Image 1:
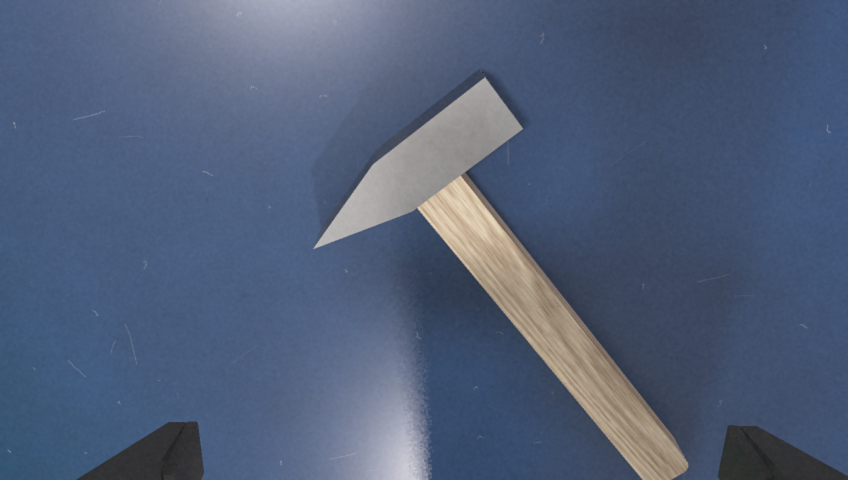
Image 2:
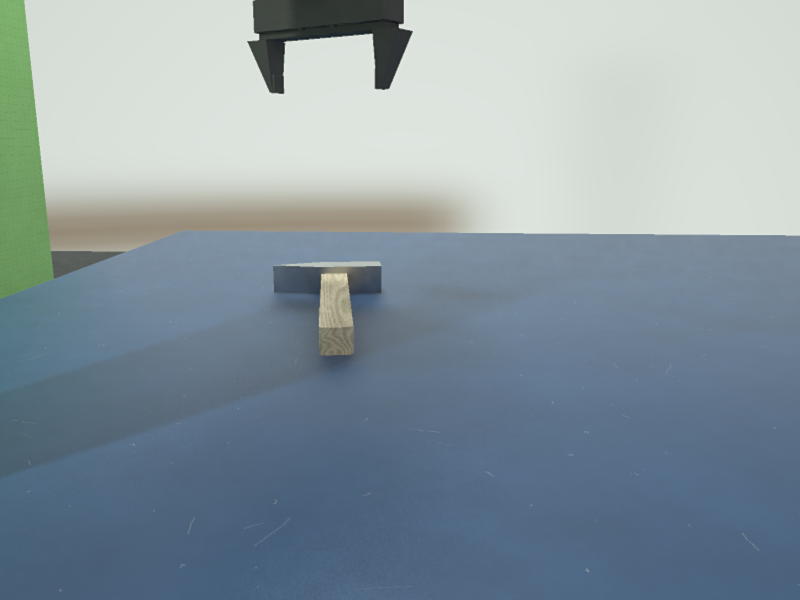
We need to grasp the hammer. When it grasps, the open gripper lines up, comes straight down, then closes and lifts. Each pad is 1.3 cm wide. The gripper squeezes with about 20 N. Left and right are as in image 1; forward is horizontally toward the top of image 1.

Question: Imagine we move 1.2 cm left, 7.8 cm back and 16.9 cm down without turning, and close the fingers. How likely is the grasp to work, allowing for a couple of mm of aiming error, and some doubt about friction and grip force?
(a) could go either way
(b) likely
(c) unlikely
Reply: c
